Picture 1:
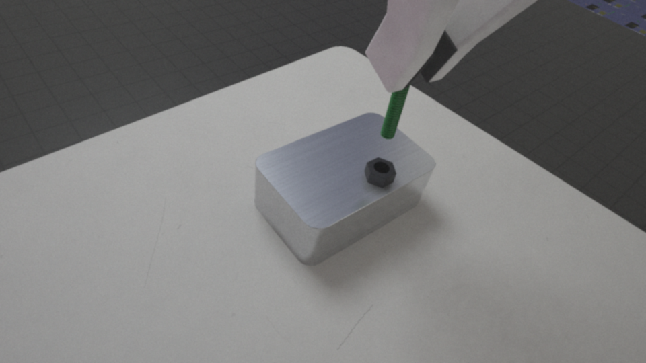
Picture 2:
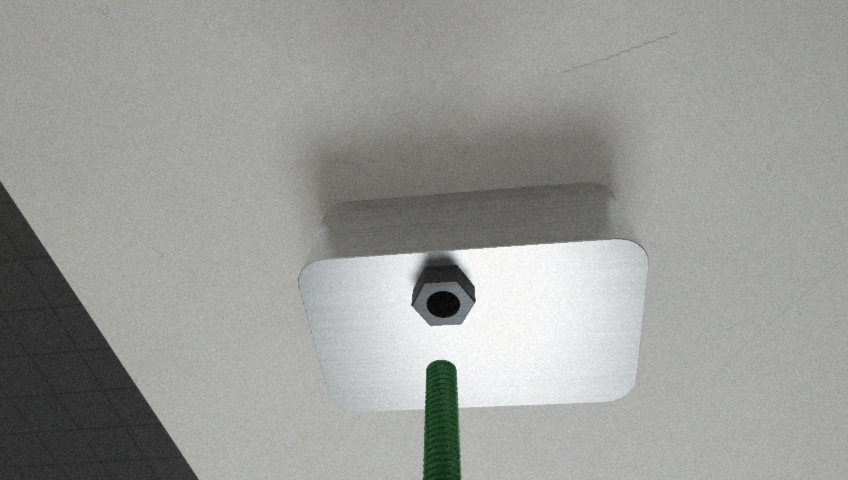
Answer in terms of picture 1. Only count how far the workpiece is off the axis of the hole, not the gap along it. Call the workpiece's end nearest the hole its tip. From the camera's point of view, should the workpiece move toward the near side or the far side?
Toward the near side.
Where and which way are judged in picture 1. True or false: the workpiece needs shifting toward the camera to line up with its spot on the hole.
True
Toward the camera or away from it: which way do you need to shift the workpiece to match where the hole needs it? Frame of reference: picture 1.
Toward
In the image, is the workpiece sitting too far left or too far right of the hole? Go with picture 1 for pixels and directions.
Left
